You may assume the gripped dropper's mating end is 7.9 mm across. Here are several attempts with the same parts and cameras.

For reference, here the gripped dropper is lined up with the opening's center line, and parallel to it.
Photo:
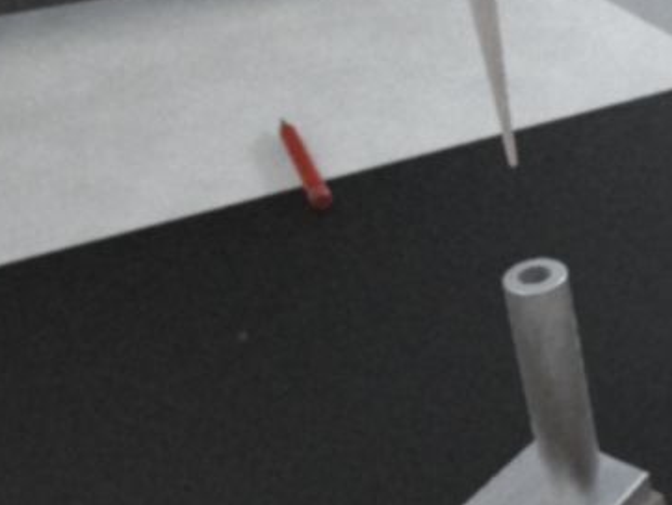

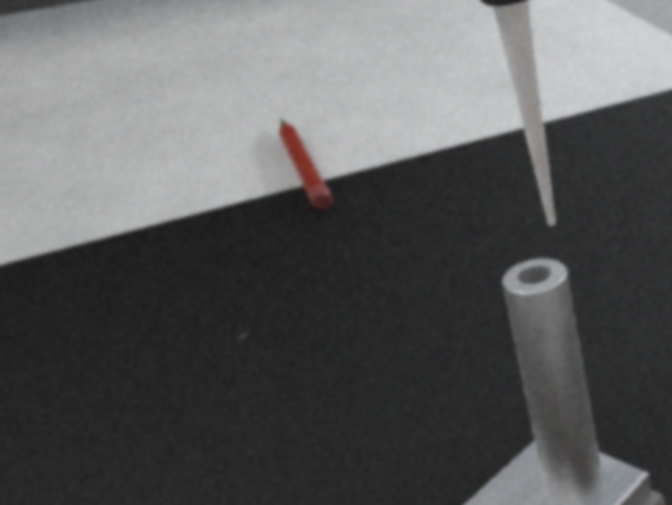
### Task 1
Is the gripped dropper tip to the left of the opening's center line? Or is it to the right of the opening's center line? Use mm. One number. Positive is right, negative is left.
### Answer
6.4
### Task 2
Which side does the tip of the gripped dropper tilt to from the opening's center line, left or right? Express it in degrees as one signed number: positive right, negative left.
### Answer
1
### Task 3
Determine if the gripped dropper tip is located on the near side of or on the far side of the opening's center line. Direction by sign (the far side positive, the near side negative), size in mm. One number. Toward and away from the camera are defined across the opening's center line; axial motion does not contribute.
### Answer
-5.5
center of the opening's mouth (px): [534, 274]
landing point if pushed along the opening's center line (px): [562, 281]

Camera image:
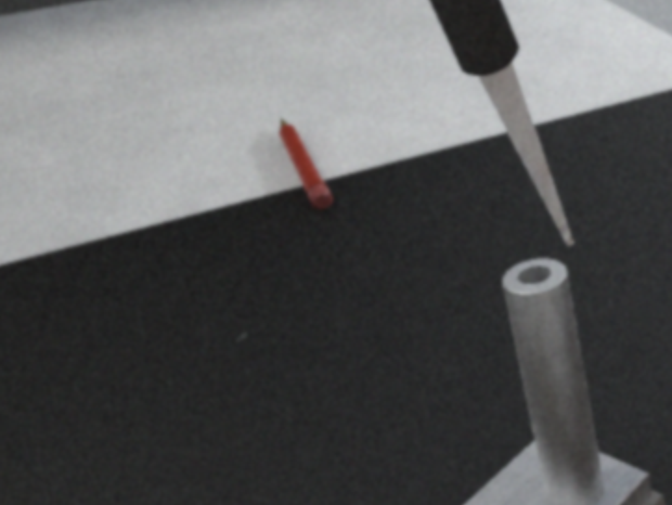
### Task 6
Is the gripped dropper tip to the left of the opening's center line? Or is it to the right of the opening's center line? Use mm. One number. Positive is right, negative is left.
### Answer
9.9
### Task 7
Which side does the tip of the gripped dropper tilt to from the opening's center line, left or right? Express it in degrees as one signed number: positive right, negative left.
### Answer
10
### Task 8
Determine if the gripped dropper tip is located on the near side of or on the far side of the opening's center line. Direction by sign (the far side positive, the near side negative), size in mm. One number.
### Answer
-7.4
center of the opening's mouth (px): [534, 274]
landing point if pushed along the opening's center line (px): [576, 282]

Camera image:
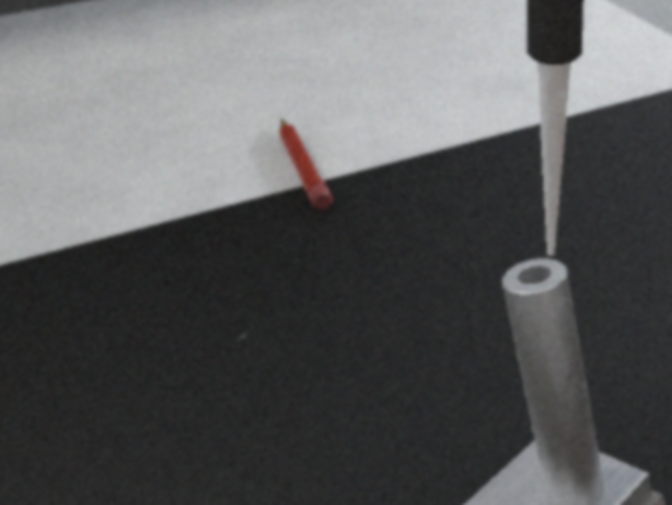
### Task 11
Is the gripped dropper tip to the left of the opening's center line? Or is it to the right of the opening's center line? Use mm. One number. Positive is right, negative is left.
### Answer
5.1
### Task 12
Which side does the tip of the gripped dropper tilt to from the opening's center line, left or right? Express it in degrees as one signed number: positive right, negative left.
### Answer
-9
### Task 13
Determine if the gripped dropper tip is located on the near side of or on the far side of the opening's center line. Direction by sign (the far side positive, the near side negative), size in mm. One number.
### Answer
6.5
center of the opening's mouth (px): [534, 274]
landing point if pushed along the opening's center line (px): [551, 258]
